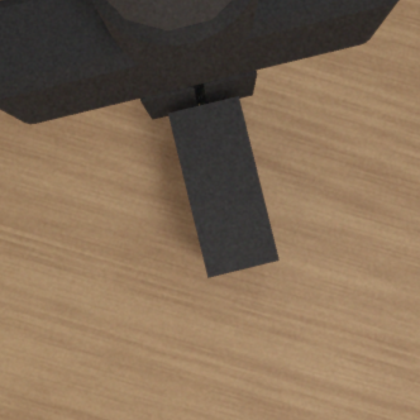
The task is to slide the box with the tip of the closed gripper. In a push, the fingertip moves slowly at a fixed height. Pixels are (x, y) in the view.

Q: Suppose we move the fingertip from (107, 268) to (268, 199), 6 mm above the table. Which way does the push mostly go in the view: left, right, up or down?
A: right

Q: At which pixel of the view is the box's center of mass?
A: (223, 192)

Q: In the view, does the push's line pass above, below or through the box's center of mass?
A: Below it

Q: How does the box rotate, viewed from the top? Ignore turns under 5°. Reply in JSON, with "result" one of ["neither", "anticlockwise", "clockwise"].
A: {"result": "anticlockwise"}
